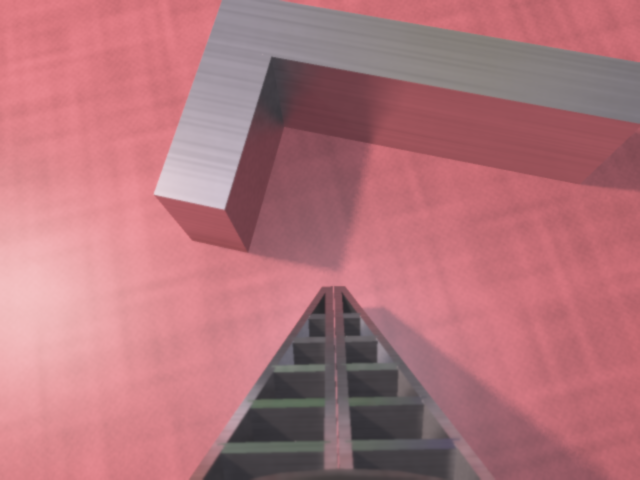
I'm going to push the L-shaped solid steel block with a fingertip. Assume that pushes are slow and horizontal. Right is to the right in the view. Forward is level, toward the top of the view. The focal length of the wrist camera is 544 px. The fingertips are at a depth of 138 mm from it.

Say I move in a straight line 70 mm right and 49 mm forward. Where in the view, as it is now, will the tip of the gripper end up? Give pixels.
(584, 139)

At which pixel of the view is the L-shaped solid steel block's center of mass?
(361, 110)

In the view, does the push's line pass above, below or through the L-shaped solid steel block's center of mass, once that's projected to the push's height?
Below it

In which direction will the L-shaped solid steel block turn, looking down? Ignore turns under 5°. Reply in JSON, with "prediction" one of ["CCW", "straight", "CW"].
{"prediction": "CCW"}

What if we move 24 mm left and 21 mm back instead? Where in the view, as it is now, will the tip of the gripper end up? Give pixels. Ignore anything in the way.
(234, 400)
